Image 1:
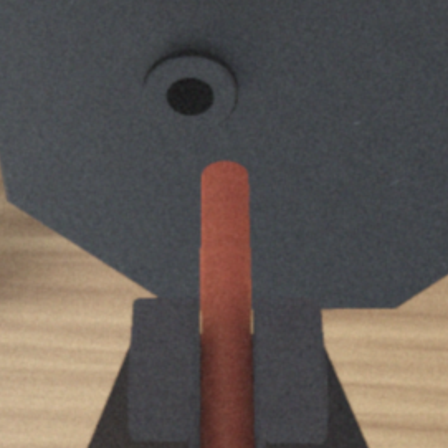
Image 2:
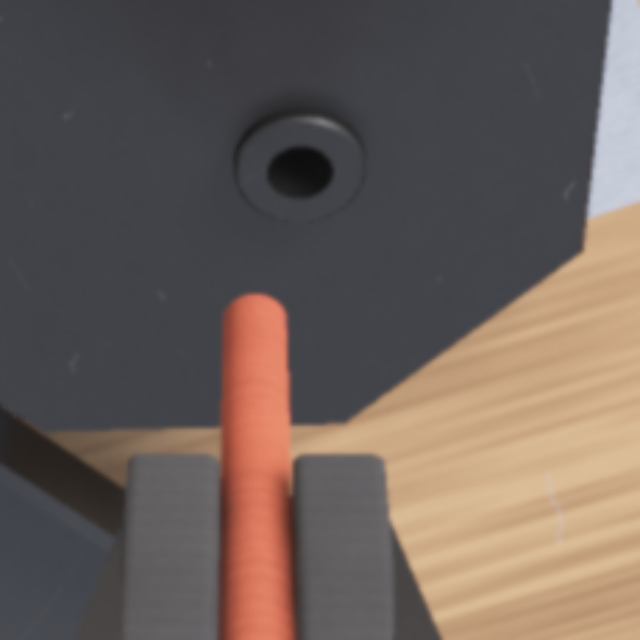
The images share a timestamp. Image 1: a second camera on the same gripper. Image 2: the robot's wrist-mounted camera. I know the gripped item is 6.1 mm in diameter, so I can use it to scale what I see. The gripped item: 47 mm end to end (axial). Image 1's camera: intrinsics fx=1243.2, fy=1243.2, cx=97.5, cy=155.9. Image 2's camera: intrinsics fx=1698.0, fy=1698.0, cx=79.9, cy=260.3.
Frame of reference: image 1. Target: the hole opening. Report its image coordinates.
(190, 97)
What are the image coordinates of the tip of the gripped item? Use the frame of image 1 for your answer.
(225, 177)
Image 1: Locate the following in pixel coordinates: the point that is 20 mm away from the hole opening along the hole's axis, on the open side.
(186, 187)
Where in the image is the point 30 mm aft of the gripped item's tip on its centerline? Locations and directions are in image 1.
(226, 366)
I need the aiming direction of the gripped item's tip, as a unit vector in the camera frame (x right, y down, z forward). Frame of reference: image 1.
[0.06, -0.72, 0.69]
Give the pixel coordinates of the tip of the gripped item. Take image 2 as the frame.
(254, 320)
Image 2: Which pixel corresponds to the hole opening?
(300, 172)
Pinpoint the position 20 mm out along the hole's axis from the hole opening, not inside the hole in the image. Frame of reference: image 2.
(307, 296)
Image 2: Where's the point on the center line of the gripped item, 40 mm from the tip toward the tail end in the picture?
(256, 616)
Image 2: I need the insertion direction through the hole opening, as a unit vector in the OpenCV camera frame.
[0.06, -0.64, 0.76]
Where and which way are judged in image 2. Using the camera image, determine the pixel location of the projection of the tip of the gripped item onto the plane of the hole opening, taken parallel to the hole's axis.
(251, 192)
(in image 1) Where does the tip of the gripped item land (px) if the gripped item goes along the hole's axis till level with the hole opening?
(225, 83)
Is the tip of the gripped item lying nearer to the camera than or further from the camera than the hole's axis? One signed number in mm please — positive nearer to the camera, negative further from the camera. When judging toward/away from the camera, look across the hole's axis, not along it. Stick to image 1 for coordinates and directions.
2.7
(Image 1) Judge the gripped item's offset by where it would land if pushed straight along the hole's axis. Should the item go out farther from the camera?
Yes
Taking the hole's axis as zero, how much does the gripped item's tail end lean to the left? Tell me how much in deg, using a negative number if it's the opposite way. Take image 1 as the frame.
-1
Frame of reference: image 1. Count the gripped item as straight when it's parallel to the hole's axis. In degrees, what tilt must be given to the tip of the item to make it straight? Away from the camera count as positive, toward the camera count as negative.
+6°
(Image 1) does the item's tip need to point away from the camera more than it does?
yes
